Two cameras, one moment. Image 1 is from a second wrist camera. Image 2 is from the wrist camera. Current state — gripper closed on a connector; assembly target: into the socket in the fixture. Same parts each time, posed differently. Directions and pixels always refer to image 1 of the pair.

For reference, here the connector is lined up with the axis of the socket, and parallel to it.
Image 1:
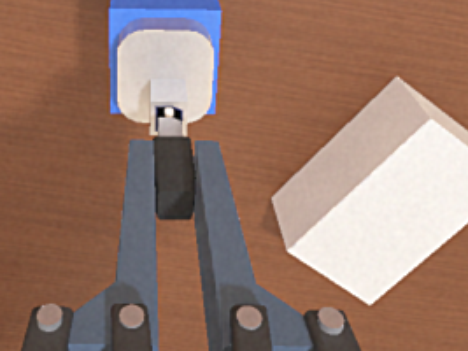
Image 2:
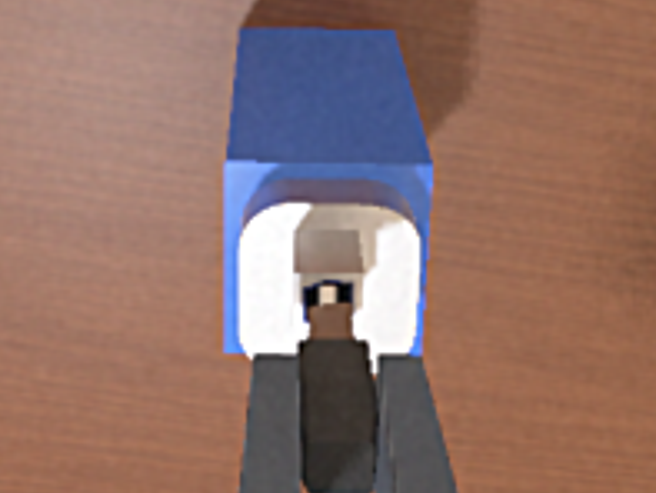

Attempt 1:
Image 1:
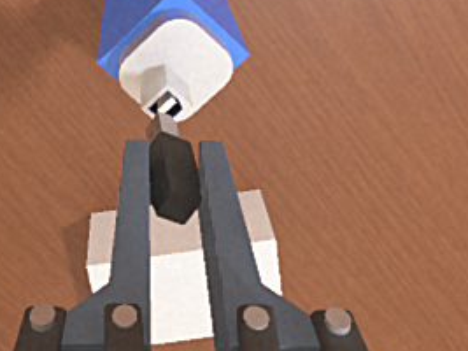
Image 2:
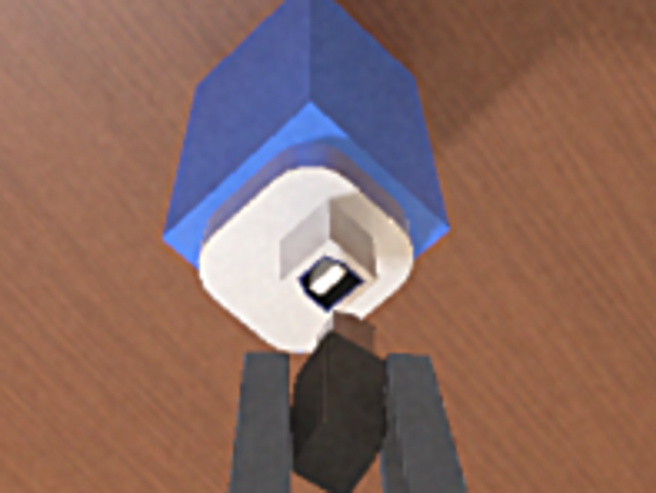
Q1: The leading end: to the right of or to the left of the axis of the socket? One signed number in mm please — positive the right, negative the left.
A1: -2

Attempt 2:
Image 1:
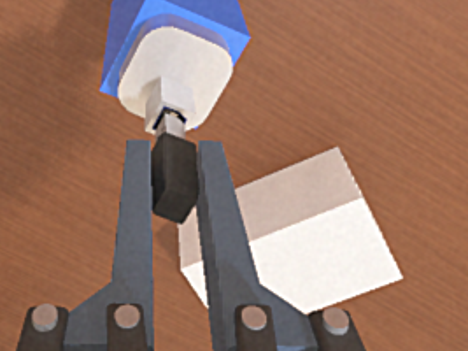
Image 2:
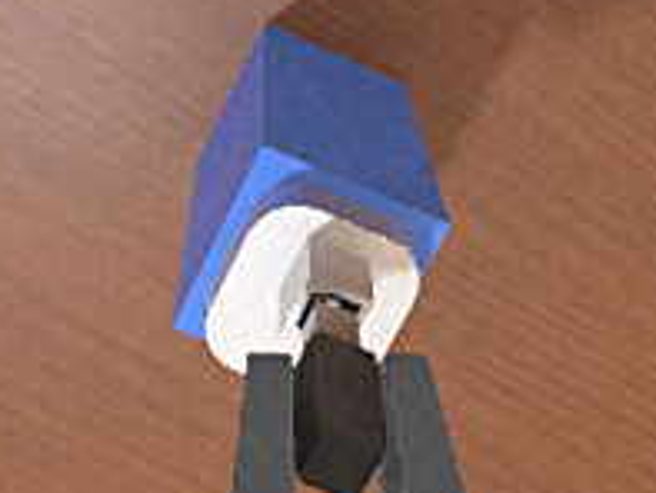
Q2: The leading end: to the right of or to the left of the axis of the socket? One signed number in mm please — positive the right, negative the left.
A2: 0

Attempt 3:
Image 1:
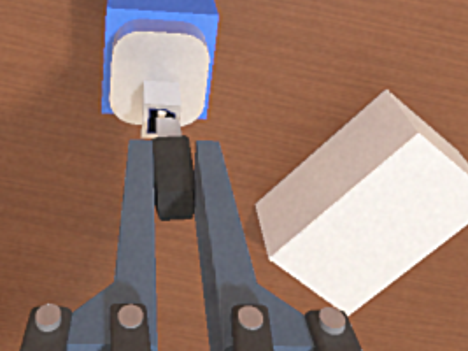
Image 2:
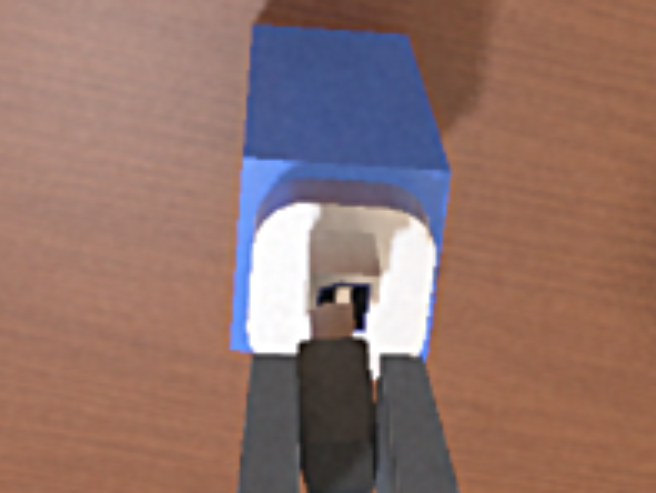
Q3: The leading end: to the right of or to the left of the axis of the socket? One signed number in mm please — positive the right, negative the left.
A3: 2

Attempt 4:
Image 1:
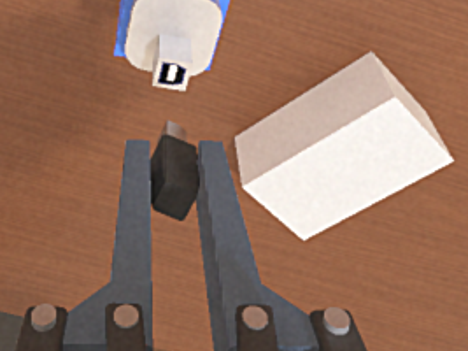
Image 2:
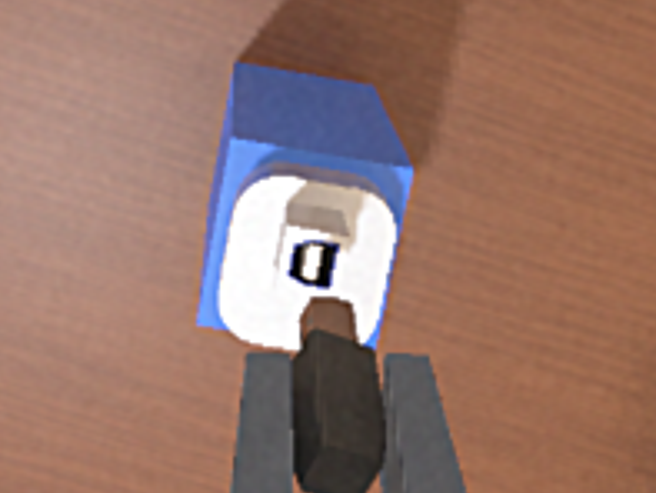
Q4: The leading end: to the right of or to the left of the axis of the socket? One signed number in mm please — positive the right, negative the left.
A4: 0

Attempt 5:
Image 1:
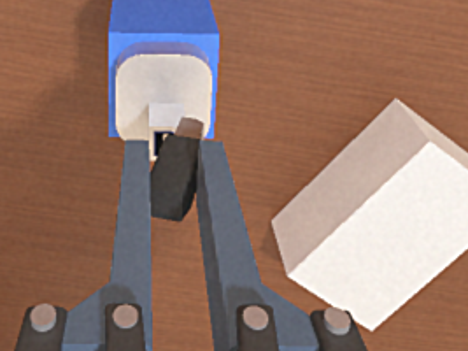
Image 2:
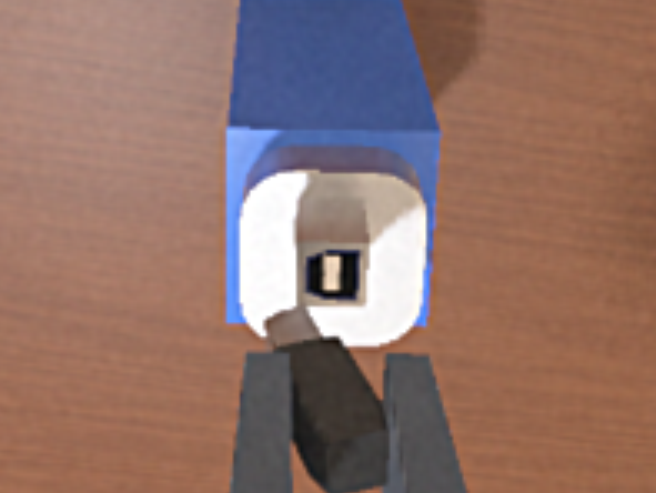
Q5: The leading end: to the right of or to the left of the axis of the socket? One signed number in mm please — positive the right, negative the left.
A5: 9
